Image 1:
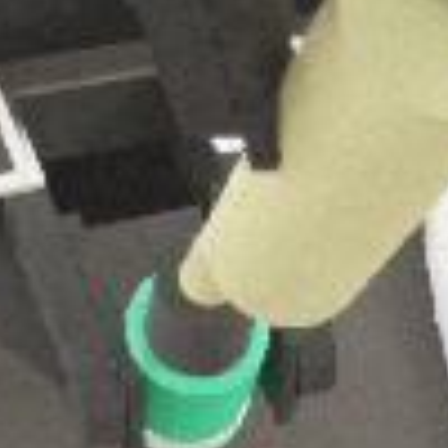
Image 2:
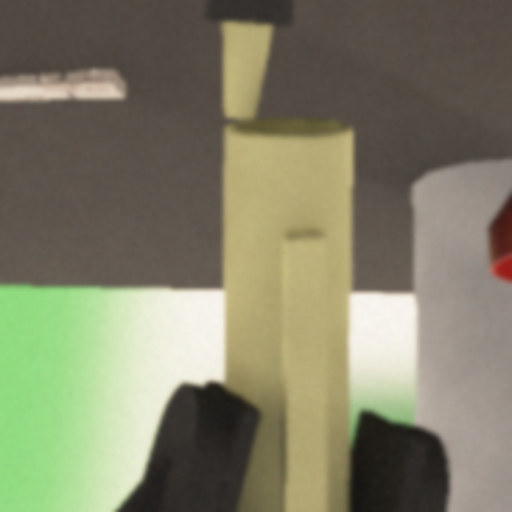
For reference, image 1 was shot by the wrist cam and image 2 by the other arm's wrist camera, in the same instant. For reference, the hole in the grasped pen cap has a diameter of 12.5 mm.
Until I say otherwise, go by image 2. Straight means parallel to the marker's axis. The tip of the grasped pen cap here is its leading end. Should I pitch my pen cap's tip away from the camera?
Yes.
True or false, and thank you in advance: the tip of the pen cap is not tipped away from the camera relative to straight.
True
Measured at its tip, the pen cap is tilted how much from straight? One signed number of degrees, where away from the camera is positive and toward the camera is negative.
-3°
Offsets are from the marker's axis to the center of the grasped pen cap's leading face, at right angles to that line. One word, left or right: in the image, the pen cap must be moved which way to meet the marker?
left
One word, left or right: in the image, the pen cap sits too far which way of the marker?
right
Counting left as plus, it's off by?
-5.7 mm
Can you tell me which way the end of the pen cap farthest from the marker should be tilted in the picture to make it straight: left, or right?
Left
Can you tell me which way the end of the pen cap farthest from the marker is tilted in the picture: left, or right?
Right
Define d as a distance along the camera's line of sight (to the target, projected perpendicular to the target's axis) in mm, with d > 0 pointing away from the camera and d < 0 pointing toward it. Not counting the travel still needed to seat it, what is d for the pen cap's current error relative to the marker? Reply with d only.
2.4
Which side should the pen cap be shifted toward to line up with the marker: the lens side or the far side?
the lens side
